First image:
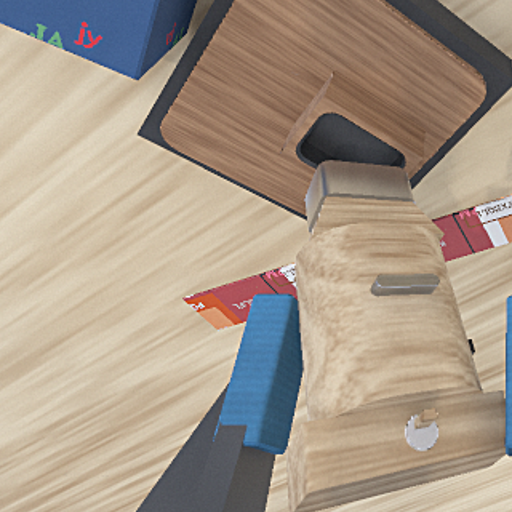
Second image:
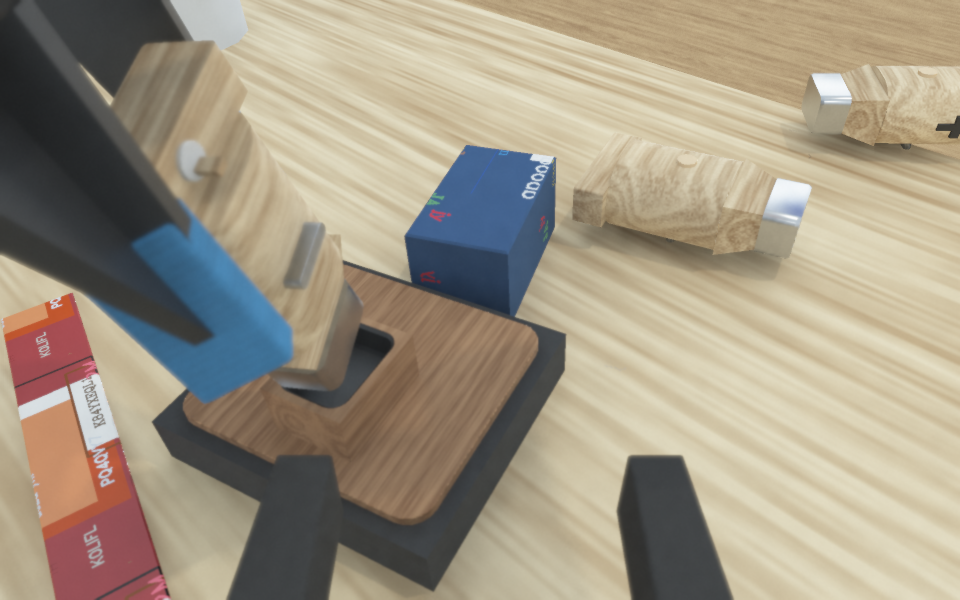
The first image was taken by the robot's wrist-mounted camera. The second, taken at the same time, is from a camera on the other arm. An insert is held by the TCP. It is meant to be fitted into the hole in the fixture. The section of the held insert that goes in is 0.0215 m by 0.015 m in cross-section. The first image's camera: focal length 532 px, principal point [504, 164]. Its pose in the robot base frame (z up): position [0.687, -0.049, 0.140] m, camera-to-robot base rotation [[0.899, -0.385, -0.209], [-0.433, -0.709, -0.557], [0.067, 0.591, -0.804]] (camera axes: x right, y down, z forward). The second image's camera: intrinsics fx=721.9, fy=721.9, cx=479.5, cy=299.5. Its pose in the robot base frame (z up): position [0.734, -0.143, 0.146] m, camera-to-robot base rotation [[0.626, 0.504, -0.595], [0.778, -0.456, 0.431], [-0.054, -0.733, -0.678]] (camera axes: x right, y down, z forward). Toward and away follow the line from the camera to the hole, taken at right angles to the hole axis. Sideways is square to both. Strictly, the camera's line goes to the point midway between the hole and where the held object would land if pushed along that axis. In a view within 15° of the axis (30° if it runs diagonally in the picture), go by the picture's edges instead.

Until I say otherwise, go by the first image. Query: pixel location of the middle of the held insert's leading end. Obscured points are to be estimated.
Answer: [356, 183]

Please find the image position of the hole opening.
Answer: [351, 156]

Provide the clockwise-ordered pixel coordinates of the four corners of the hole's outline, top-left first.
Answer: [328, 110], [407, 159], [372, 197], [294, 154]

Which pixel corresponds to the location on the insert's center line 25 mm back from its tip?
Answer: [374, 274]

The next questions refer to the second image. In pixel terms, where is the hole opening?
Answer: [338, 360]

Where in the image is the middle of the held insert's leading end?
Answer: [322, 343]

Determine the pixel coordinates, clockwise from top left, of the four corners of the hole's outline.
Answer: [339, 318], [396, 339], [337, 409], [277, 383]

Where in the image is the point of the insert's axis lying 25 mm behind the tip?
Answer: [266, 283]

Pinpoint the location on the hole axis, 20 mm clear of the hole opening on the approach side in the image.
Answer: [320, 293]

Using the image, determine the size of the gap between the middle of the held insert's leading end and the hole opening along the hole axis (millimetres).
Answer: 8

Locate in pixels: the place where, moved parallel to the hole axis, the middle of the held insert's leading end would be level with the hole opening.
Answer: [330, 369]

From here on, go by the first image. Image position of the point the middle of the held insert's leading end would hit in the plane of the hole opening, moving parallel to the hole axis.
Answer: [361, 163]

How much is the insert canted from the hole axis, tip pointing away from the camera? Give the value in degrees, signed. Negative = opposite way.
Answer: -8

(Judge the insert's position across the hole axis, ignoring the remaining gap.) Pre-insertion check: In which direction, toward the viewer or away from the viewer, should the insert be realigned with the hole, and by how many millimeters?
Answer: Toward the viewer, 1 mm

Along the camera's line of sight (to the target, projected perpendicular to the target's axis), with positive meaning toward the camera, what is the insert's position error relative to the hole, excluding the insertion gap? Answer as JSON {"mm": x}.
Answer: {"mm": -1}

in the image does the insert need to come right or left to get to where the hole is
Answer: left

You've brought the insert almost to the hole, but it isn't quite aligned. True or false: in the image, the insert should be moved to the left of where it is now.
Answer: True

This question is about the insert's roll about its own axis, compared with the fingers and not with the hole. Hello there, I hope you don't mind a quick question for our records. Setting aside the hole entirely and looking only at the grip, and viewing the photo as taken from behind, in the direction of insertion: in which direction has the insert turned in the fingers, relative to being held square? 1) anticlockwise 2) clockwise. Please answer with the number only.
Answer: 2

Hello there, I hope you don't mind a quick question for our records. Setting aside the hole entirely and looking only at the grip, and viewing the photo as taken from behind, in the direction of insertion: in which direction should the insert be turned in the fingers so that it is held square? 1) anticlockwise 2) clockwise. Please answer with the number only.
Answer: 1

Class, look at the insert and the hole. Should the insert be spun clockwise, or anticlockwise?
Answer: clockwise

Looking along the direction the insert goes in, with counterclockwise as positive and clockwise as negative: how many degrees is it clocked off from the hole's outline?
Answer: 15°

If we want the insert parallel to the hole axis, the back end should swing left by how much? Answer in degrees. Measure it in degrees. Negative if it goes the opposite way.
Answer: 18

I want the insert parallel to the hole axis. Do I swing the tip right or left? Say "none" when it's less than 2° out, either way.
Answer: right
